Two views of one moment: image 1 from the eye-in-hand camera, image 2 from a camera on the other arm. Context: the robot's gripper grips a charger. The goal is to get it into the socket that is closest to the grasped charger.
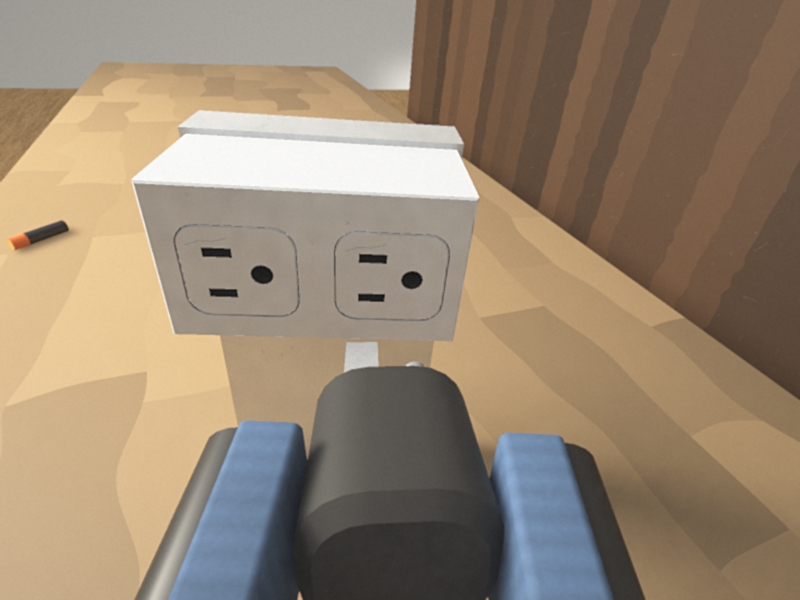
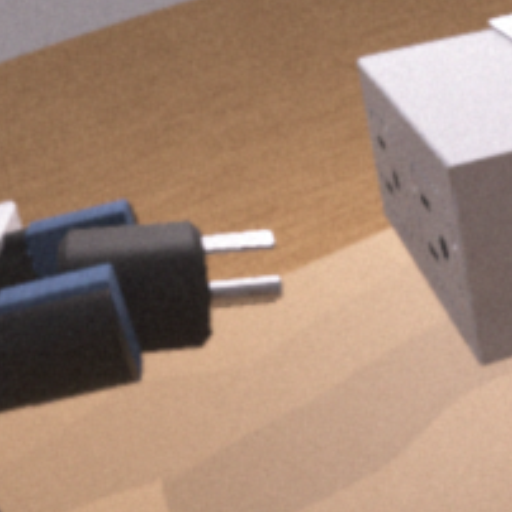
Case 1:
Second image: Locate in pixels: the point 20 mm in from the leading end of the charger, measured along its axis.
(185,284)
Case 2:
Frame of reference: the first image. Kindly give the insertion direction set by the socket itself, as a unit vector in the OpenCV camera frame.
[-0.05, -0.58, 0.81]
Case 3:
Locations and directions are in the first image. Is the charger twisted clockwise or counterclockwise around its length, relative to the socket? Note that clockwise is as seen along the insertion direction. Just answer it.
Counterclockwise
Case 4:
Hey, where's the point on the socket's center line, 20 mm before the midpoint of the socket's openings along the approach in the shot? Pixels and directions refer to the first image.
(393,324)
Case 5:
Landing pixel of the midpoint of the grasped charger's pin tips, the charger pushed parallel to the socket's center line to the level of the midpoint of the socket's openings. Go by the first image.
(384,279)
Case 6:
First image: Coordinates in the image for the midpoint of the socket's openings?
(390,279)
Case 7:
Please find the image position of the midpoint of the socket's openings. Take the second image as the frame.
(436,236)
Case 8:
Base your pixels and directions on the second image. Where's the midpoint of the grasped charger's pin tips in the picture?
(277,276)
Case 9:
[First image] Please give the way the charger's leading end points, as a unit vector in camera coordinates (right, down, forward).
[-0.06, -0.41, 0.91]
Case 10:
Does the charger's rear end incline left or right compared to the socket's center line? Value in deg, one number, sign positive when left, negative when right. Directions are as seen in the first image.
-1
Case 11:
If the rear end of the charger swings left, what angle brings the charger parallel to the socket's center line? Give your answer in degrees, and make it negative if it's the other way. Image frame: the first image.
+1
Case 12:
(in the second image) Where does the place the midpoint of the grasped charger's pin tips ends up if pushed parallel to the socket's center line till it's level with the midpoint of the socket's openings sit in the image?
(433,233)
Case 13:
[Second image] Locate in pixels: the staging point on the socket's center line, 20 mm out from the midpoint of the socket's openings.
(348,260)
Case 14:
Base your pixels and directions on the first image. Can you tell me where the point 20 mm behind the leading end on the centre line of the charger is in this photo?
(391,433)
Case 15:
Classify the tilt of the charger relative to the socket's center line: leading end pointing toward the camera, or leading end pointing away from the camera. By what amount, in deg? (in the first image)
11° away
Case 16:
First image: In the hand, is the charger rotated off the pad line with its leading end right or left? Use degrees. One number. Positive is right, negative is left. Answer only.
-5
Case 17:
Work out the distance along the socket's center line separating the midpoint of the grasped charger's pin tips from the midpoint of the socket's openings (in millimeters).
35.6
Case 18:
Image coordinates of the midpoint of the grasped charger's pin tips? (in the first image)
(386,370)
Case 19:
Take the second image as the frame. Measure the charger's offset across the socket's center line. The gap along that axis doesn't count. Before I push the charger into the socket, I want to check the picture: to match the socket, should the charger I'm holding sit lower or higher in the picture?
lower
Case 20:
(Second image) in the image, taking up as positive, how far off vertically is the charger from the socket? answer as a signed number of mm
+0.8 mm
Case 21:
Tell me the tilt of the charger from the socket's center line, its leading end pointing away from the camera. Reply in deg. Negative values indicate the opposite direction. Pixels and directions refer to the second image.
+6
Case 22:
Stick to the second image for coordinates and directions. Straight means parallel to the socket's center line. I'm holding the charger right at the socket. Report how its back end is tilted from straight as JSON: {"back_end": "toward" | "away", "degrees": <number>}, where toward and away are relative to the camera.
{"back_end": "toward", "degrees": 6}
